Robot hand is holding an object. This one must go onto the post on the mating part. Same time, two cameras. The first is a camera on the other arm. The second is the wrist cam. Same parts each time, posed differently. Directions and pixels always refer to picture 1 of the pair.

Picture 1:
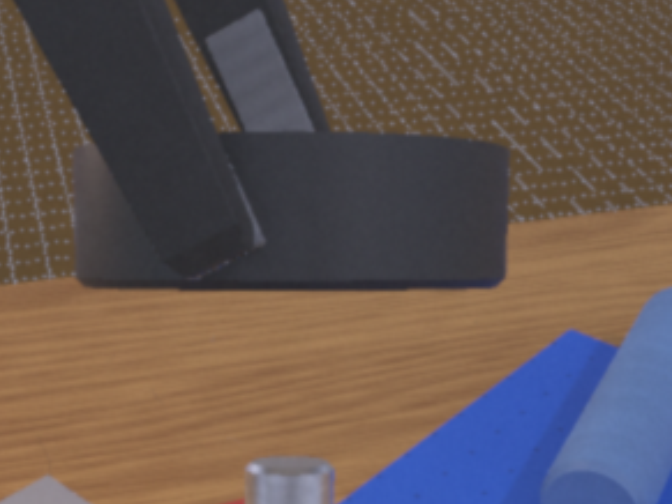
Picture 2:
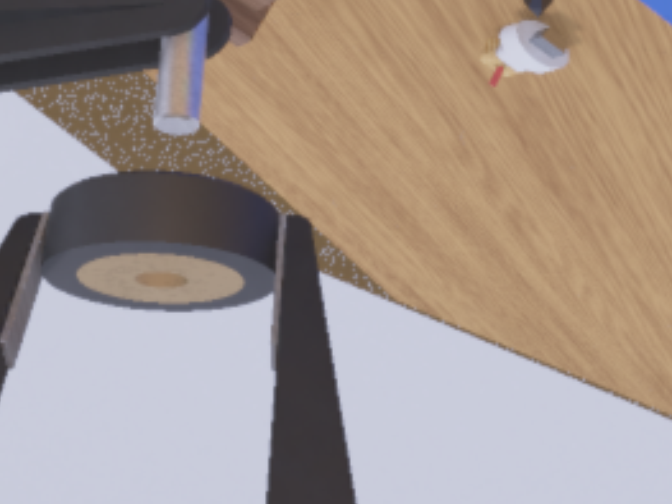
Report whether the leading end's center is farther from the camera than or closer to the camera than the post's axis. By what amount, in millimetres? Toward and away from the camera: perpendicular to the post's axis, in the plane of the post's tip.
0.0 mm
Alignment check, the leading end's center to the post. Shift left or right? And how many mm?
0.0 mm
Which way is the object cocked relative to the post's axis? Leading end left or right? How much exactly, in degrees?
0.0°
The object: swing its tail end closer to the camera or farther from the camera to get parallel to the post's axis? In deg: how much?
0.0°

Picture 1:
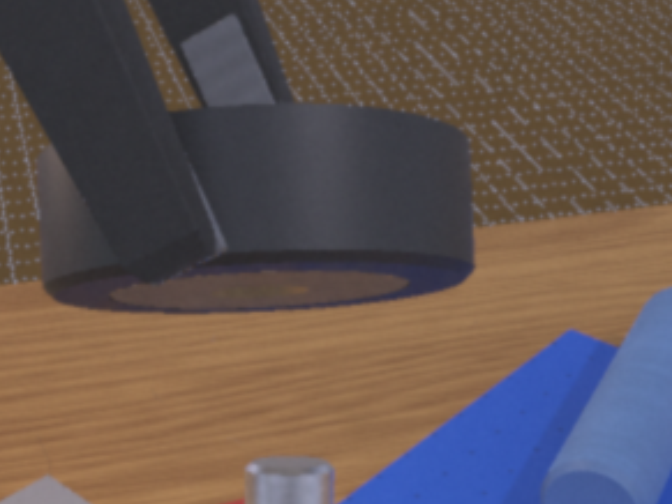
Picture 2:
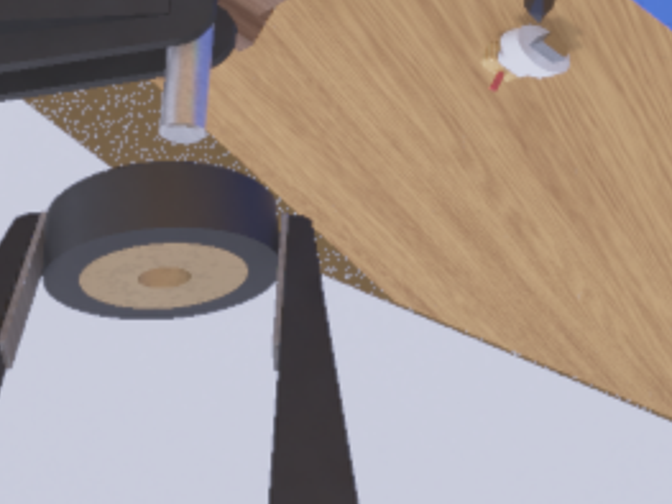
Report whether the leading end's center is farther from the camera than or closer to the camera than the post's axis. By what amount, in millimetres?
Closer, 0.8 mm
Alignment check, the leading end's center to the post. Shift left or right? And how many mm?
Right, 2.6 mm
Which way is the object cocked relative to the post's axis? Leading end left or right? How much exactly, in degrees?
Right, 2.6°
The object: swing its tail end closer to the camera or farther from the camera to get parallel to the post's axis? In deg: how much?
Closer, 7.8°

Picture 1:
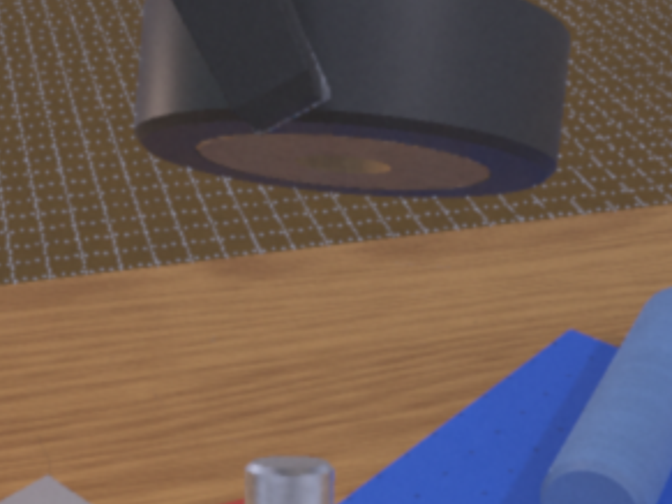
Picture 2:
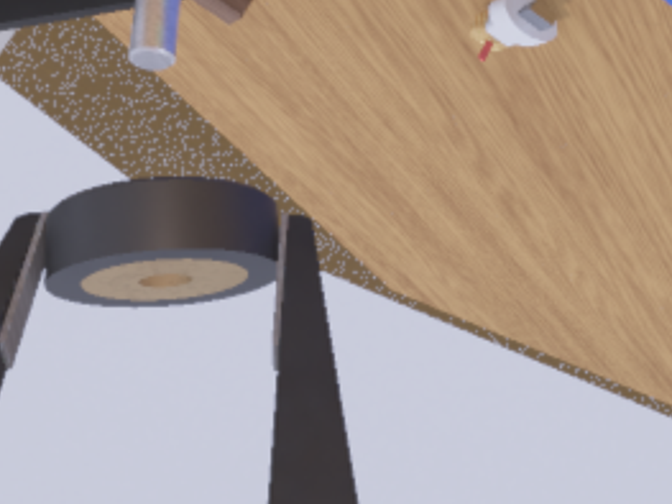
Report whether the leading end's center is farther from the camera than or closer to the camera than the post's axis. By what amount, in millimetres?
Farther, 3.1 mm
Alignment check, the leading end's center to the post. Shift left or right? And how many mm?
Left, 4.5 mm
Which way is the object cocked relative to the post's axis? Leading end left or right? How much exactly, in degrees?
Left, 5.1°
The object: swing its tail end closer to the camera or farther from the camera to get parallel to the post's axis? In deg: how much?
Closer, 4.9°

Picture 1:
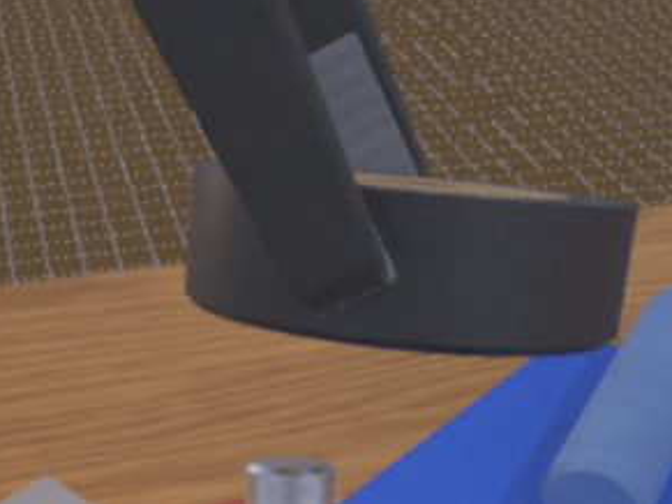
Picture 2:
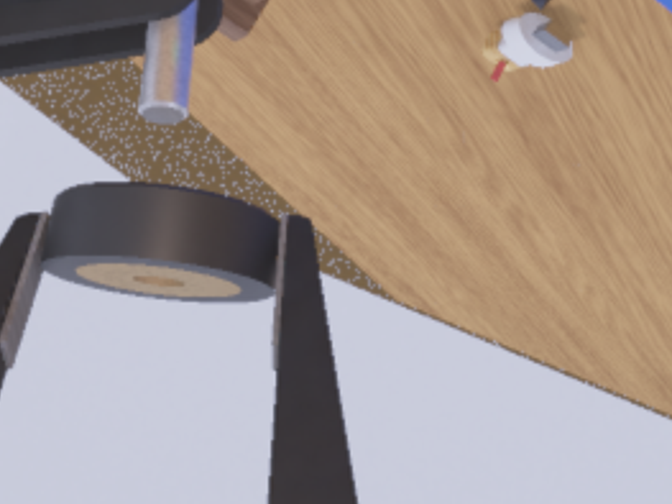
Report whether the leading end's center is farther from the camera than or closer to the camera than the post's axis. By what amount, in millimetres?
Closer, 0.9 mm
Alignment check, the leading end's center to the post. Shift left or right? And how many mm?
Left, 9.3 mm
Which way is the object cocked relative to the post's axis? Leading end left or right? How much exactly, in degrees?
Left, 5.3°
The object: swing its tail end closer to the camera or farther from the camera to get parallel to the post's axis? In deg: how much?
Farther, 6.0°

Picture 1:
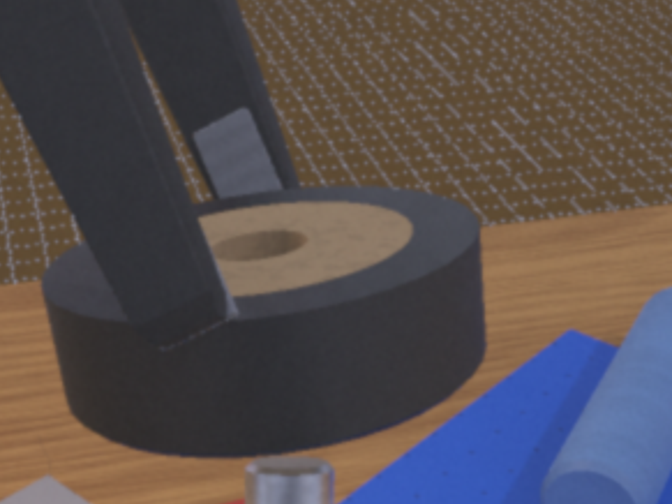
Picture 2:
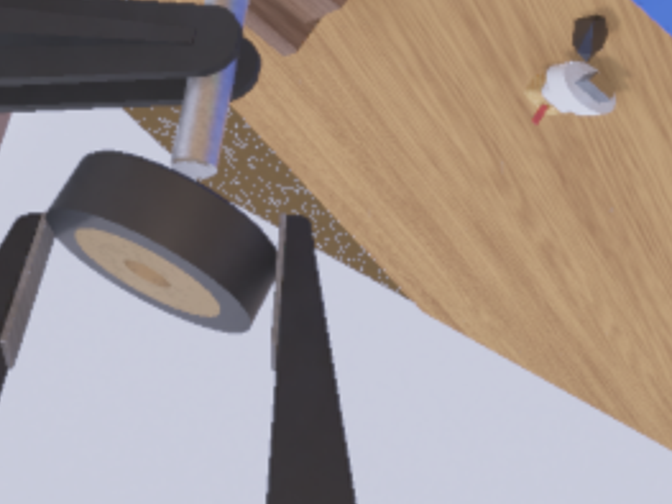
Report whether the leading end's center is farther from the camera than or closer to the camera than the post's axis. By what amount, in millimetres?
Farther, 0.4 mm
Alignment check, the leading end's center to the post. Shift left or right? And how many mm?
Right, 1.3 mm
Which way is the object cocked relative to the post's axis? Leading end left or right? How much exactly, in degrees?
Right, 7.3°
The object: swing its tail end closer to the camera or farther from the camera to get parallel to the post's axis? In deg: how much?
Farther, 17.0°
